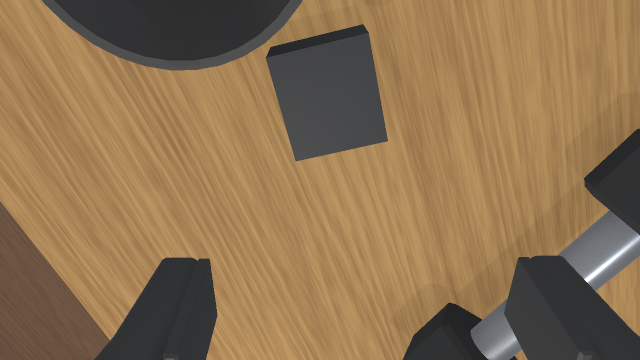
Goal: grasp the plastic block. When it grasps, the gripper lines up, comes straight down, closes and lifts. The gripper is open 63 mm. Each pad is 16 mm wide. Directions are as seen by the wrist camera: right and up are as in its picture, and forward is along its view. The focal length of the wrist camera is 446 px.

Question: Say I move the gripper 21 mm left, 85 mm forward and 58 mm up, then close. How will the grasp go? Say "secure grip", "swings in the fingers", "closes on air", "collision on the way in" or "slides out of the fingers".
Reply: closes on air
